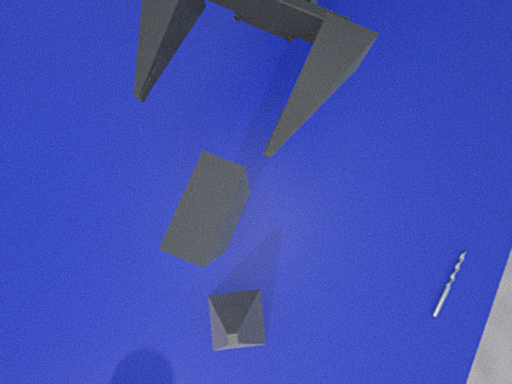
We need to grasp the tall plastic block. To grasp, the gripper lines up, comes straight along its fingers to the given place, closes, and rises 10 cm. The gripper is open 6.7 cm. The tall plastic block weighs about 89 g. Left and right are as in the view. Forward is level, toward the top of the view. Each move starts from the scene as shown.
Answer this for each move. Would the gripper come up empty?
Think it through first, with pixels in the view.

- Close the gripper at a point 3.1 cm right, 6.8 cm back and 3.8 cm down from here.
Open fingertips: (212, 235) and (314, 282)
Their height above the table: 4.6 cm
Way in: a finger hits the tall plastic block at (238, 180).
Answer: Yes

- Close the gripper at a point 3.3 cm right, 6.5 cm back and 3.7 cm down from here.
Open fingertips: (214, 230) and (316, 276)
Their height above the table: 4.7 cm
Way in: a finger hits the tall plastic block at (237, 180).
Answer: Yes

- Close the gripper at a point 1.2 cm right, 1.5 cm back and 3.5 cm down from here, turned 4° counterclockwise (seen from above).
Open fingertips: (181, 151) and (283, 189)
Their height above the table: 5.0 cm
Way in: clear.
Between the pads: nothing. They close 0.3 cm short of it.
Answer: Yes

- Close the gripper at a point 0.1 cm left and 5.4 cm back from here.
Open fingertips: (134, 207) and (261, 266)
Their height above the table: 8.4 cm
Way in: clear.
The fingers overlap it by 3.8 cm from their tips.
Width at the pads: 2.1 cm
Once gripped, the pads press on it head-on.
Weight: about 89 g
Center of mass: (217, 213)
The pads can hold that.
Answer: No

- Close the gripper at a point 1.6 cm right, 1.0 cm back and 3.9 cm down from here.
Open fingertips: (190, 142) and (286, 185)
Their height above the table: 4.5 cm
Way in: clear.
Between the pads: nothing. They close 0.9 cm short of it.
Answer: Yes
